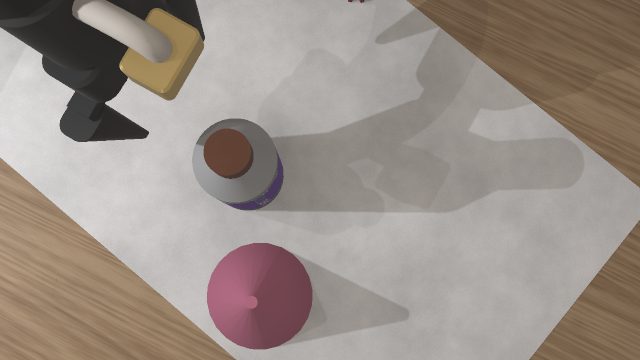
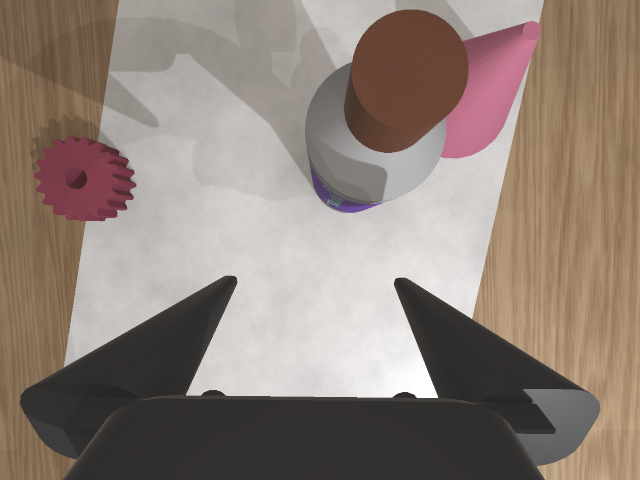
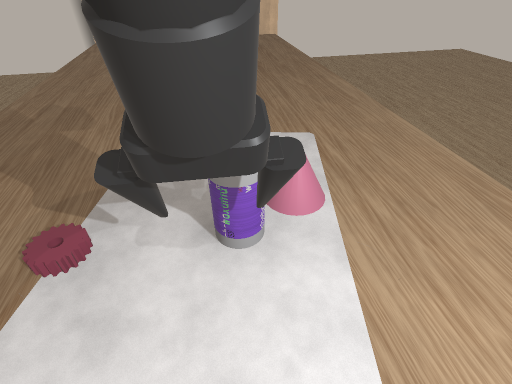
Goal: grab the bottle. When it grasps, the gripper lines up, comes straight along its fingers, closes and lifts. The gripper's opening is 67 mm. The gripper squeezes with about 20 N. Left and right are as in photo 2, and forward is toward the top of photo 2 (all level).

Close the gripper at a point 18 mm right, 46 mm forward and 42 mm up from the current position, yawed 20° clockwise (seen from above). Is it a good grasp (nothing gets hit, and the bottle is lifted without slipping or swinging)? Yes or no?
No
